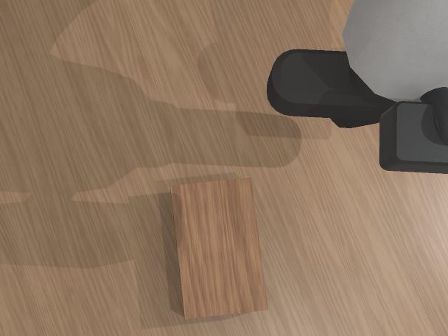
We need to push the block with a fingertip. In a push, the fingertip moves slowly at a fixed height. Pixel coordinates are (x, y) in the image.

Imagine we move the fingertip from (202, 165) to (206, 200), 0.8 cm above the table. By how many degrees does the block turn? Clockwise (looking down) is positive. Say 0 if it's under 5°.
0
